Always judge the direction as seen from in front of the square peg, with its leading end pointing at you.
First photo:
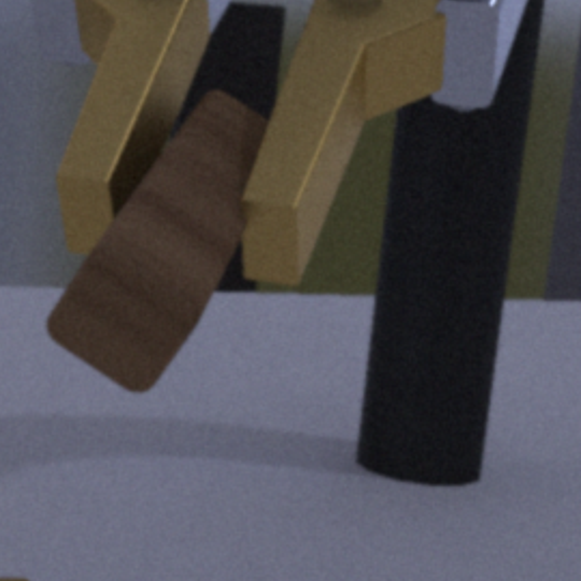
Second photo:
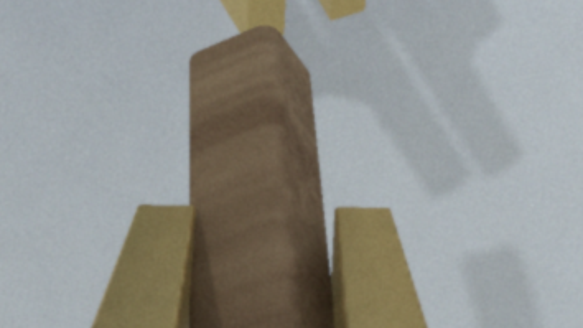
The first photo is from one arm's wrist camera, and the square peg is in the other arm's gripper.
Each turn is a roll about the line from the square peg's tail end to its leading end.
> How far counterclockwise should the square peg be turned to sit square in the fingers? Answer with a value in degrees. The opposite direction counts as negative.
29
